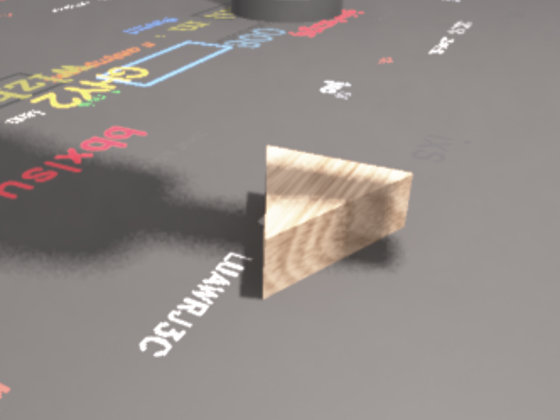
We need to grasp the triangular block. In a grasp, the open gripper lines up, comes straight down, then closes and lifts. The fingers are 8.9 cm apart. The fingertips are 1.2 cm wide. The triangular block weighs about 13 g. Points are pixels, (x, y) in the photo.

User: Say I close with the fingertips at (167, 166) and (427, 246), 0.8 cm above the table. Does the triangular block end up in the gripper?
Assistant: Yes.
